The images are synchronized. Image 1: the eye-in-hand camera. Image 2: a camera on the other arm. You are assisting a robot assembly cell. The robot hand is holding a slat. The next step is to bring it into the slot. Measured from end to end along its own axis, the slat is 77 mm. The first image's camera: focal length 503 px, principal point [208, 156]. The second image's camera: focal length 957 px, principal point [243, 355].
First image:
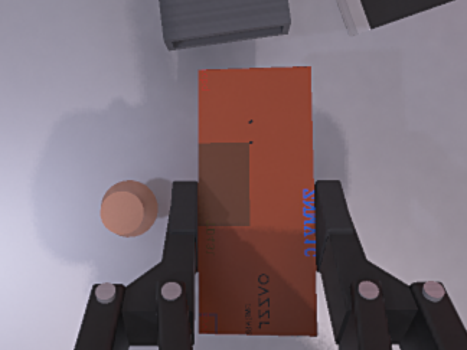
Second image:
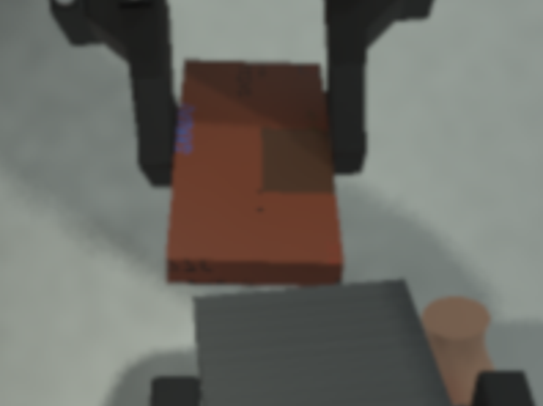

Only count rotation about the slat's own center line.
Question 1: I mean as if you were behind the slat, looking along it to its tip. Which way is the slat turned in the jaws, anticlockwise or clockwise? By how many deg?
anticlockwise, 6°

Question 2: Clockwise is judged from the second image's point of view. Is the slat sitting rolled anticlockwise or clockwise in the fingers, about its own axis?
clockwise

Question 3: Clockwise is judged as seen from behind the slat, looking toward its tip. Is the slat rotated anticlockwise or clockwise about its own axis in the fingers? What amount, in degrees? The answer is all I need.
anticlockwise, 6°
